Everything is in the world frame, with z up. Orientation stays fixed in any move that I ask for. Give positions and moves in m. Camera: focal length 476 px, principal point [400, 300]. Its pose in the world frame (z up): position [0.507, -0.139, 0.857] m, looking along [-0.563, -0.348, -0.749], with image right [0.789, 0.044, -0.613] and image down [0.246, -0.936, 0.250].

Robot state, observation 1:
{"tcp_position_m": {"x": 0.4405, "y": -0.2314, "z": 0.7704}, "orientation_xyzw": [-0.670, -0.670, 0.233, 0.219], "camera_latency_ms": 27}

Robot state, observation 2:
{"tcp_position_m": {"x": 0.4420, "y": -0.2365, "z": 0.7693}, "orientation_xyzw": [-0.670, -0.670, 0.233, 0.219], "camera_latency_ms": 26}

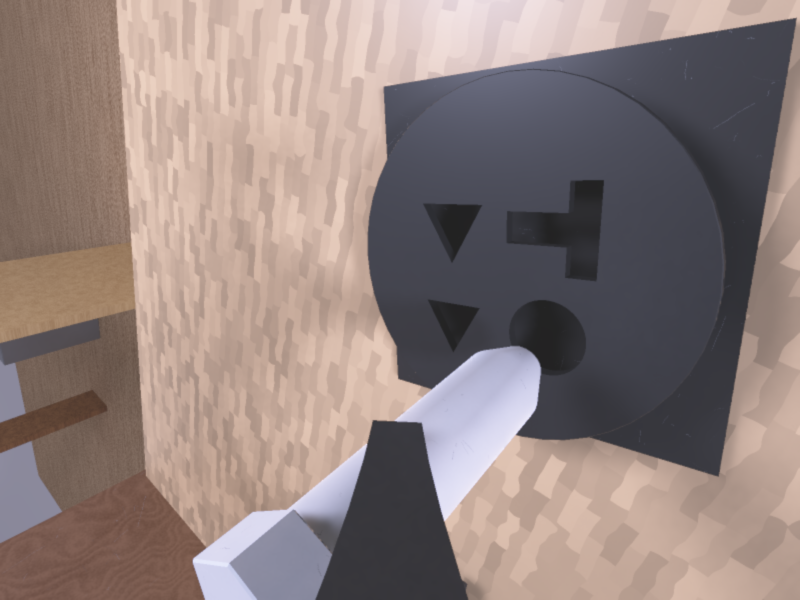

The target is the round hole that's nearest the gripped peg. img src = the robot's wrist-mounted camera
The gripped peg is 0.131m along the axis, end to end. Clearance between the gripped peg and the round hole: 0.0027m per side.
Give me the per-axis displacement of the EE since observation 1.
{"x": 0.0015, "y": -0.0051, "z": -0.0011}
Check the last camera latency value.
26 ms
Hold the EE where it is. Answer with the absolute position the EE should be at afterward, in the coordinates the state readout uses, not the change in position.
{"x": 0.4420, "y": -0.2365, "z": 0.7693}
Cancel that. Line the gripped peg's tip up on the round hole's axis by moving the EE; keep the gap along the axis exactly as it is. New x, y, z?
{"x": 0.4407, "y": -0.2346, "z": 0.7693}
